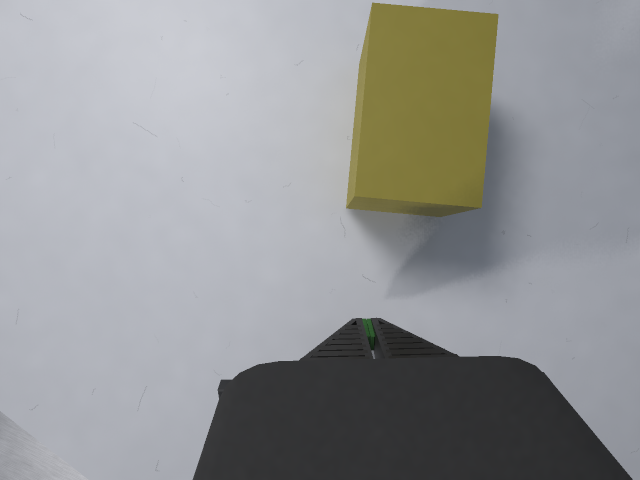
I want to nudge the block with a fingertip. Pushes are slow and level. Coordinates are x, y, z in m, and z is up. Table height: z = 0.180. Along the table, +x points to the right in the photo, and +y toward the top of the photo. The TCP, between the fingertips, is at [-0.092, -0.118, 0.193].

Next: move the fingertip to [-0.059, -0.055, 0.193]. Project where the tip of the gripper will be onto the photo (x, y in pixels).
[432, 197]

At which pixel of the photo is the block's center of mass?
[411, 125]

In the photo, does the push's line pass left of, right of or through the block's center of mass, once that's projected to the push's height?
Right of it

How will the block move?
It slides, and turns counterclockwise by about 10° (seen from above).
